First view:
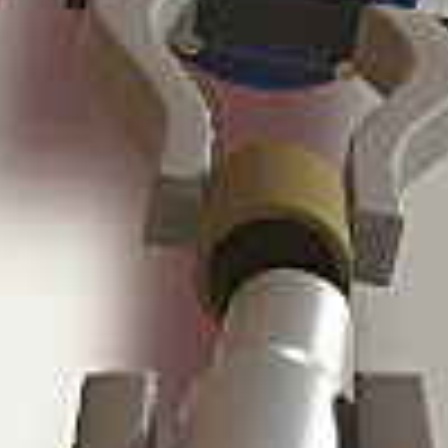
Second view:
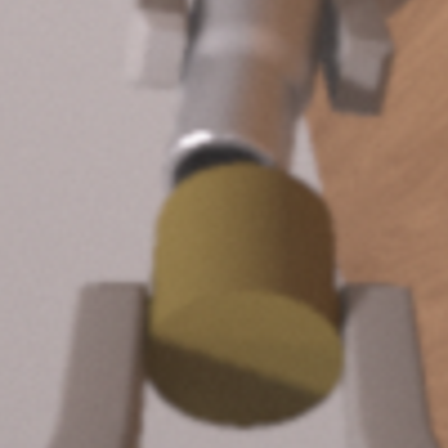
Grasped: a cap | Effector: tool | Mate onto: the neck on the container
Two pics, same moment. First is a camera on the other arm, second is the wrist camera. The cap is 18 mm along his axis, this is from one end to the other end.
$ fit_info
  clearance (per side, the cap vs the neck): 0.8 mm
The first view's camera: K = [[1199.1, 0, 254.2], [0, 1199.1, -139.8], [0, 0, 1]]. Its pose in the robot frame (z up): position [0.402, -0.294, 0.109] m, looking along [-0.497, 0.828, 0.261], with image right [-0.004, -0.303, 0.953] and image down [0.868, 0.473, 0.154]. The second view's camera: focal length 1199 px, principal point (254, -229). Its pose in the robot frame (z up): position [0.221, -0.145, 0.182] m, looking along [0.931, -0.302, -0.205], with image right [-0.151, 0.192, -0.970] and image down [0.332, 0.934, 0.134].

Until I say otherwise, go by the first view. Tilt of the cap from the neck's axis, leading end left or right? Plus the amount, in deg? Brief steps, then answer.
Leading end at (272, 277)
10 mm back along its center line: (273, 236)
If it were straight, that would be at (281, 237)
The difference has a component of 8.6 px left
At about 7.15 px/mm, that's 8.6 / 7.15 = 1.2 mm
Its back end leans asin(1.2 / 10) = 7° that way, so its leading end points right
Final answer: Right, 7°

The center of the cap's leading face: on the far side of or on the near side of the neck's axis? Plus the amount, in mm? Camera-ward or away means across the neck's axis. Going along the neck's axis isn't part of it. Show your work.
The first view: leading end at (272, 277), neck at (290, 325)
The second view: leading end at (244, 229), neck at (224, 185)
Let g be the gap along the axis, d the offset away from the first view's camera, and s the offset to the right in the first view
s ≈ -3.5 mm
In the first view it looks 5.4 mm out along the axis: 0.57 g - 0.82 d - 0.02 s = 5.4
In the second view it looks 4.4 mm out along the axis: 0.71 g + 0.69 d + 0.1 s = 4.4
Solving: g = 7.8 mm, d = -1.1 mm
Final answer: Near side, 1.1 mm
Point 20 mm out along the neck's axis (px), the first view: (306, 242)
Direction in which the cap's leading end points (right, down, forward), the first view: [-0.02, 0.24, -0.97]
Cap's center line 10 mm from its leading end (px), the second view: (244, 300)
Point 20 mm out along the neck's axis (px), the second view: (199, 320)
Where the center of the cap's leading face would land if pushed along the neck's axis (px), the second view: (252, 181)
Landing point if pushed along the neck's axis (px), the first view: (264, 311)
